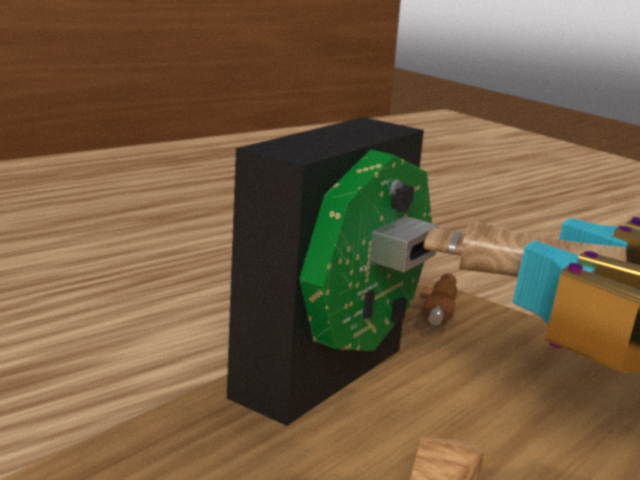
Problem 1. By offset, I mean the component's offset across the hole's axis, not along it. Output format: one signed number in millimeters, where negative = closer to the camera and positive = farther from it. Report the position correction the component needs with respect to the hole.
3.8

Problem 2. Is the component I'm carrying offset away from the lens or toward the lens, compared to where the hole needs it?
It's offset toward the lens.

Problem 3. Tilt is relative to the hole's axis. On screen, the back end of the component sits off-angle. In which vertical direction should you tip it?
Down

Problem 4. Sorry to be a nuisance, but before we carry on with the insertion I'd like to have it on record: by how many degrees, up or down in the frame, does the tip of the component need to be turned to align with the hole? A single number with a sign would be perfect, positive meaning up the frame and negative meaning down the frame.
+6°

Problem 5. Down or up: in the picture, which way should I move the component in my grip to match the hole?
down

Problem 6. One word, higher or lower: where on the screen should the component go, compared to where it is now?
lower

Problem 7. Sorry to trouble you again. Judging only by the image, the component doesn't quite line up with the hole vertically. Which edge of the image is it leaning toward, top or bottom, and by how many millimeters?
Top, 4.5 mm

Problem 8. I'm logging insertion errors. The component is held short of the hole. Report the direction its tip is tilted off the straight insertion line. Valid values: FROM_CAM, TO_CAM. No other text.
TO_CAM
